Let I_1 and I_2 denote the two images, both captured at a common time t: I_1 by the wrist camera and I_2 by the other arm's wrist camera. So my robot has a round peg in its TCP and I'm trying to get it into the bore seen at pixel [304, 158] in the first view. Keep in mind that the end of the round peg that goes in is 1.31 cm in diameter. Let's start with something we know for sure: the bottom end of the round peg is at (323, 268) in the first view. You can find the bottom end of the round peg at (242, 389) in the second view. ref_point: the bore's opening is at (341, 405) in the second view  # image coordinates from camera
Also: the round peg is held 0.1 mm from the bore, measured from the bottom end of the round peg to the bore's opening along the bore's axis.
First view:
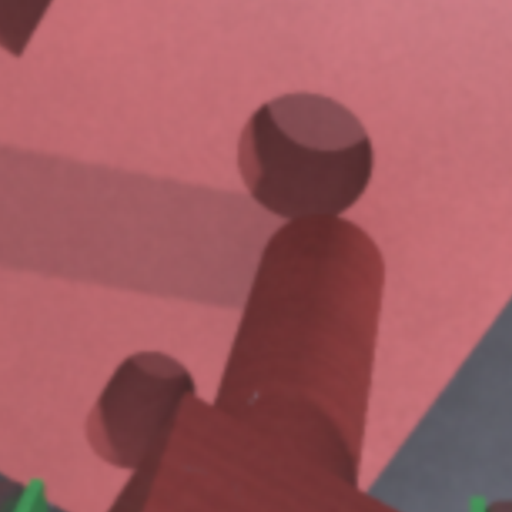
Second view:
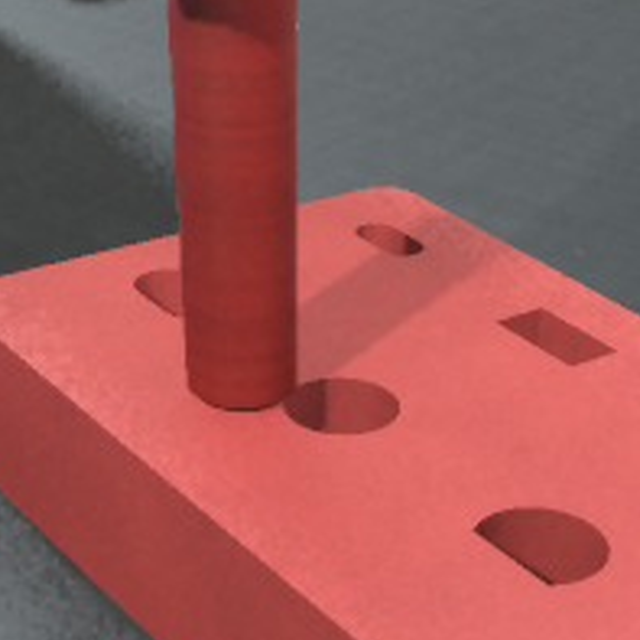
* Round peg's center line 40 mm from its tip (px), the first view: (278, 465)
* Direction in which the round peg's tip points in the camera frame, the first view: [-0.02, -0.29, 0.96]
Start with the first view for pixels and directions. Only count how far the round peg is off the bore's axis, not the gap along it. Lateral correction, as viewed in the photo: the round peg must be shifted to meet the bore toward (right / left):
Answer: Left
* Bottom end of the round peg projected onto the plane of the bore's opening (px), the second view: (242, 390)
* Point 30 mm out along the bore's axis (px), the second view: (347, 145)
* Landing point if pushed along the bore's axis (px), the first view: (323, 268)
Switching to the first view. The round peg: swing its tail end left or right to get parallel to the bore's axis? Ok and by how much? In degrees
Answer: 0.0 deg
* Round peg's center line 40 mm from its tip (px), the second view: (232, 28)
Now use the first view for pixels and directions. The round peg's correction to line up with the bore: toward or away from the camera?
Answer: Toward
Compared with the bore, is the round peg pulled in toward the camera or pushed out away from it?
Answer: Pushed out
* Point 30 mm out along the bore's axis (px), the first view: (267, 277)
